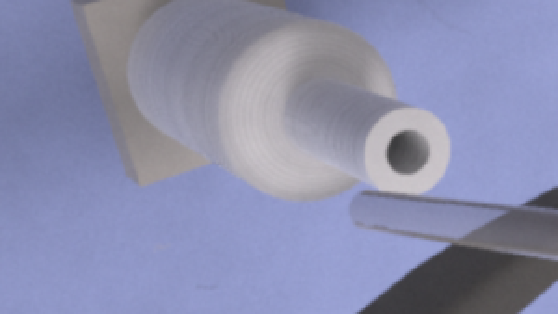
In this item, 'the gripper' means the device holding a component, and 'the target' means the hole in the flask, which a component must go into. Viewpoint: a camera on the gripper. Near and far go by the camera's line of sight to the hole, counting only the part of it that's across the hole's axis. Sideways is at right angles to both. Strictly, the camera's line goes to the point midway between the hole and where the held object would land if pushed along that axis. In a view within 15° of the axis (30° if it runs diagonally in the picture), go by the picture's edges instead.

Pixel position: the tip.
(367, 209)
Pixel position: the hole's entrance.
(408, 152)
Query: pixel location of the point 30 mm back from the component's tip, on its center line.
(518, 229)
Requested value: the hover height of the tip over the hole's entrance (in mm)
22 mm
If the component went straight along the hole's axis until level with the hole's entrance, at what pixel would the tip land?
(299, 173)
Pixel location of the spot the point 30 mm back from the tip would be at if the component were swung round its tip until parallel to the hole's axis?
(489, 274)
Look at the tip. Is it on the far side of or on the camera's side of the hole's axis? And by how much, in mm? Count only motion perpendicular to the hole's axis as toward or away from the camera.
camera's side, 11 mm
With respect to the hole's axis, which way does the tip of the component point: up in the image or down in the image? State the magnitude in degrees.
down, 9°
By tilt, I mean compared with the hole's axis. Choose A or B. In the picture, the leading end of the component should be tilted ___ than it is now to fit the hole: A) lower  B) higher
B
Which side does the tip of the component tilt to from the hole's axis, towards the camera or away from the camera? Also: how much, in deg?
towards, 2°
